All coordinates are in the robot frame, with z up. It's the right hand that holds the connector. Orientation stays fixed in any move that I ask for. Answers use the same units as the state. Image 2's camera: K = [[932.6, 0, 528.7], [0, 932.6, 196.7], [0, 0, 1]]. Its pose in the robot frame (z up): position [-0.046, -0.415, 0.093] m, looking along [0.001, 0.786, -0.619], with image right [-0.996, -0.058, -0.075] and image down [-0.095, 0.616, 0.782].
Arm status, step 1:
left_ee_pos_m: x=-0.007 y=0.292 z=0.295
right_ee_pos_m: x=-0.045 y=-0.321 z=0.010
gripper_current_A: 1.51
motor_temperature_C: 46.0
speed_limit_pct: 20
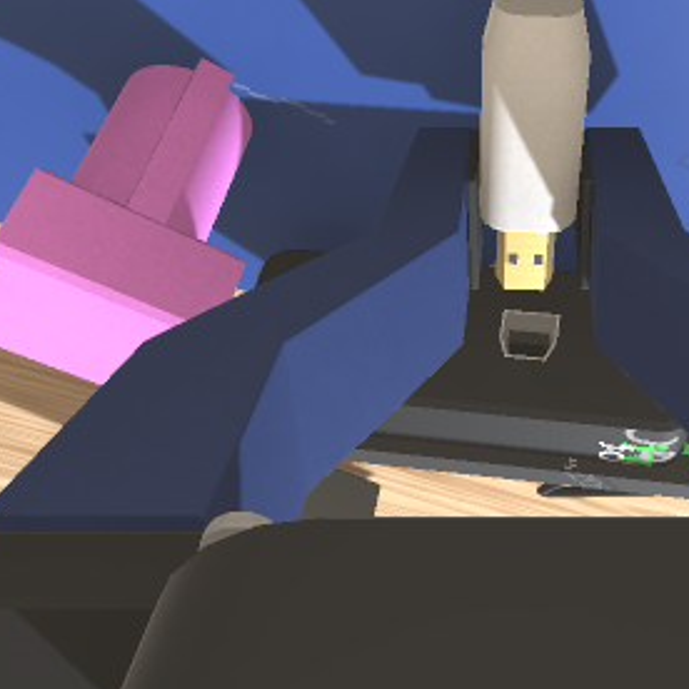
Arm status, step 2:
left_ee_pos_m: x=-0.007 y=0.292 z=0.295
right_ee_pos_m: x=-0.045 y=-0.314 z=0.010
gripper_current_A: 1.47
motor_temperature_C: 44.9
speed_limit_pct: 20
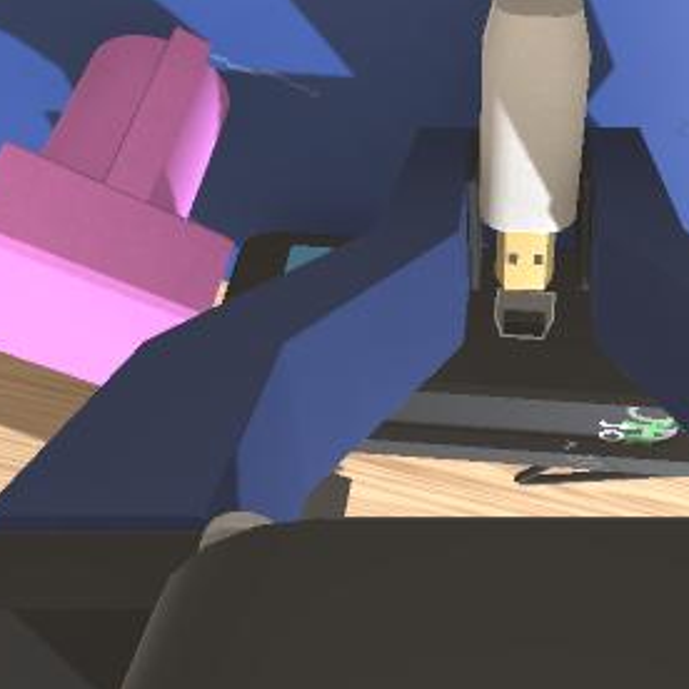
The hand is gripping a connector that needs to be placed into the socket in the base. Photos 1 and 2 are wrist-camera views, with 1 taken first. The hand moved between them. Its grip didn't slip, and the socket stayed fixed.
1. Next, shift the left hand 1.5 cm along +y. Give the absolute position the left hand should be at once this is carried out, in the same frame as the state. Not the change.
x=-0.007 y=0.307 z=0.295
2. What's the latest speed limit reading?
20%
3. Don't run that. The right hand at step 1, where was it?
x=-0.045 y=-0.321 z=0.010
